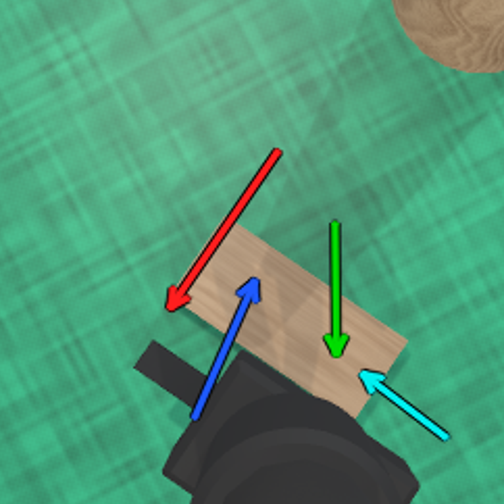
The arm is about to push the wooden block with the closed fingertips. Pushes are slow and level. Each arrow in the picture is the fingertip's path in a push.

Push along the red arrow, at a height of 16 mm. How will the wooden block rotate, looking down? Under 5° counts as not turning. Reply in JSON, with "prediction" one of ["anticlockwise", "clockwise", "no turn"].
{"prediction": "anticlockwise"}
